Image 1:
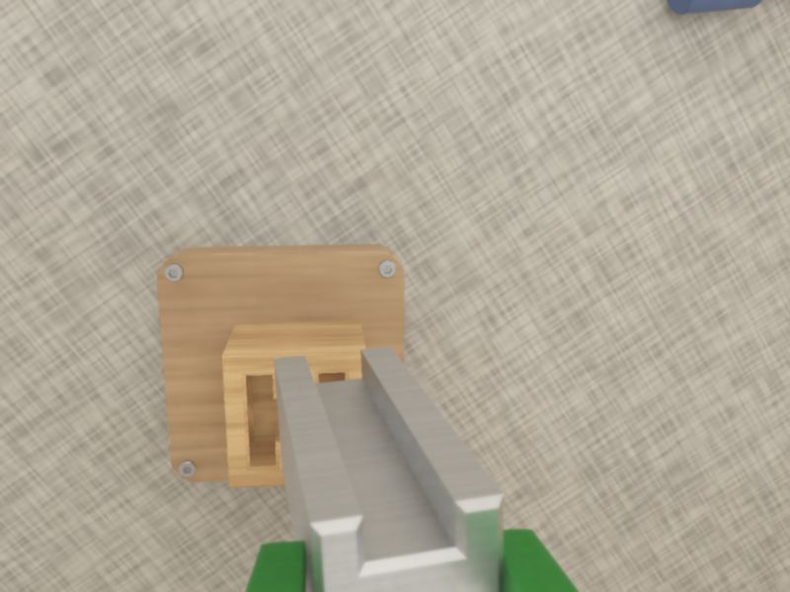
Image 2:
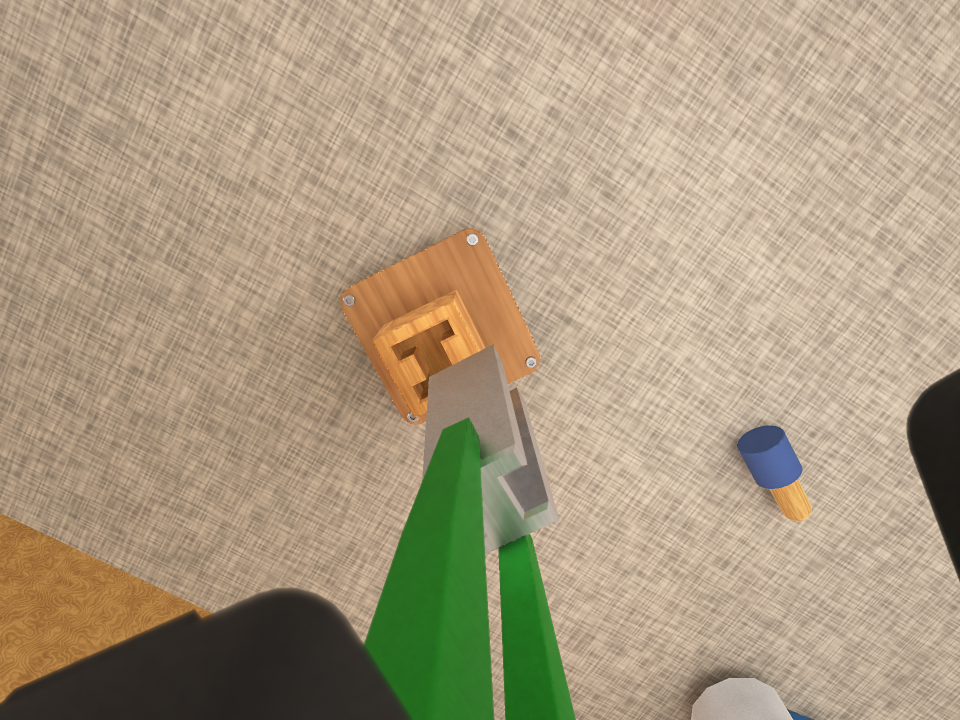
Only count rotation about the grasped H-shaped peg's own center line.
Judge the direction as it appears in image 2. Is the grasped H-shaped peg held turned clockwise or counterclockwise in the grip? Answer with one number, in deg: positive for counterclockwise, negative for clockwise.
+2
